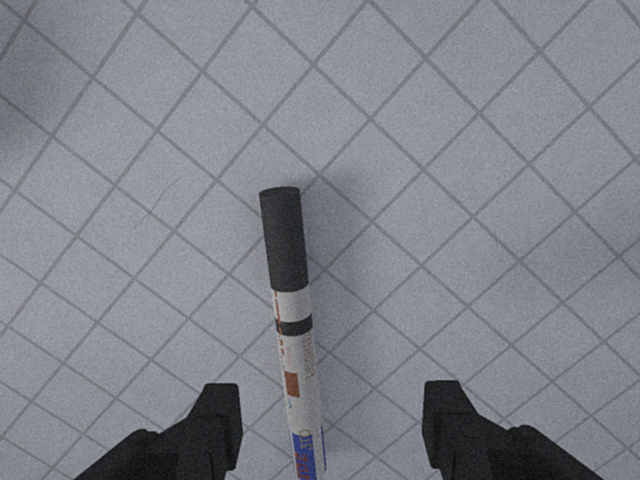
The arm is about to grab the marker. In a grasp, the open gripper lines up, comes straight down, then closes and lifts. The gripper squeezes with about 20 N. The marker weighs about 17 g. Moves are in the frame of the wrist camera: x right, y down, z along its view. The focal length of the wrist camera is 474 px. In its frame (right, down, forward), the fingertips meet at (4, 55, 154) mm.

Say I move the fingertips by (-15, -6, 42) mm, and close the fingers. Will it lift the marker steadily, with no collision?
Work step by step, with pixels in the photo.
Open fingertips: (221, 360) and (363, 358)
Their height above the table: 21 mm
Way in: clear.
Between the pads: nothing. They close 5 mm short of it.
Answer: No.
